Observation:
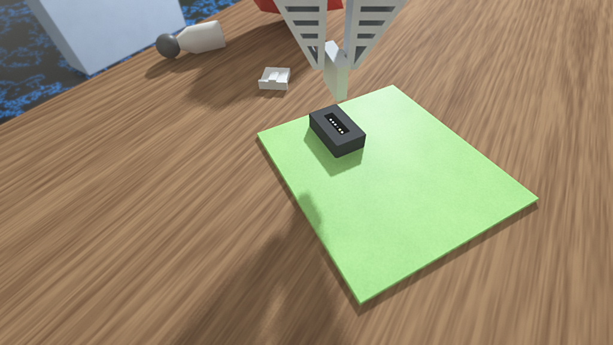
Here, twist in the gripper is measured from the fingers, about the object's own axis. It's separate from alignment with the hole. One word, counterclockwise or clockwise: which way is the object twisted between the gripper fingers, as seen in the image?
counterclockwise
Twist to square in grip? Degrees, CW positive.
+19°
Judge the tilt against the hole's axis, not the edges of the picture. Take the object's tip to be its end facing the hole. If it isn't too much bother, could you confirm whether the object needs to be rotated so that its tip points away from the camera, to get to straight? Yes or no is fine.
No
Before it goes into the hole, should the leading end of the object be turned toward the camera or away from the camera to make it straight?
toward
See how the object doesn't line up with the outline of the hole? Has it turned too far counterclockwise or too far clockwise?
clockwise
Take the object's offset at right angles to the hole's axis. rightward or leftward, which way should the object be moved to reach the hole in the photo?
rightward
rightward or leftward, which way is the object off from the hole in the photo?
leftward
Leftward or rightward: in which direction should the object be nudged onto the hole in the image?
Rightward
